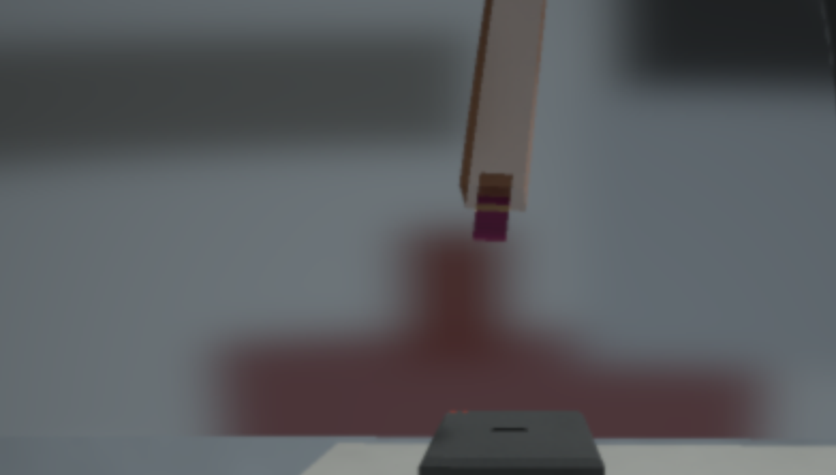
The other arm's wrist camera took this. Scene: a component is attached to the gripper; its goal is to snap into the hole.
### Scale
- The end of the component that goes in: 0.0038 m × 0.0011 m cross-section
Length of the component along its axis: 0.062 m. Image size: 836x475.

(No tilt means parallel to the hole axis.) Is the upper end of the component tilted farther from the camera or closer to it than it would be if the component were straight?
farther
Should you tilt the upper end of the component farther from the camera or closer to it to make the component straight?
closer
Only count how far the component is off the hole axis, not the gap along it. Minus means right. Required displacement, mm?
-2.2 mm
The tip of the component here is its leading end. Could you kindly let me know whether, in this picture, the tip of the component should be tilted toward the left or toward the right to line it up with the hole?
The tip should be tilted toward the right.
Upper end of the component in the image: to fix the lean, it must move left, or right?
left
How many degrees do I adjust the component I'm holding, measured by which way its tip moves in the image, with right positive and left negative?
5°
